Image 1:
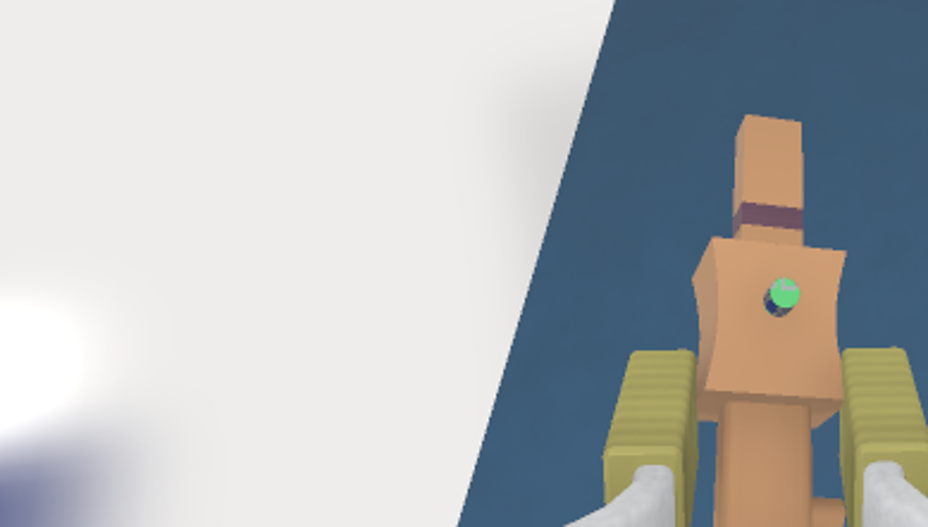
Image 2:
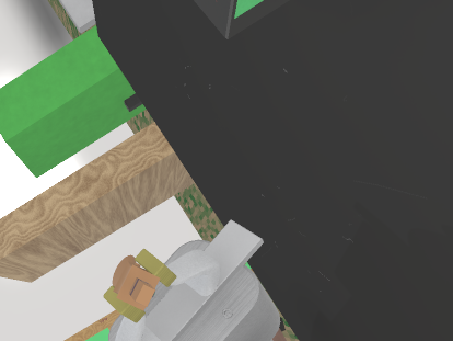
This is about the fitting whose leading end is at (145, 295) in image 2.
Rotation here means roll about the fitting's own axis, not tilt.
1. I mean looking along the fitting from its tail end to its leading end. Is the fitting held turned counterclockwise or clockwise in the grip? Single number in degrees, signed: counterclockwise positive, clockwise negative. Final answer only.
-14

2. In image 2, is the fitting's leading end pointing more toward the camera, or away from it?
Toward
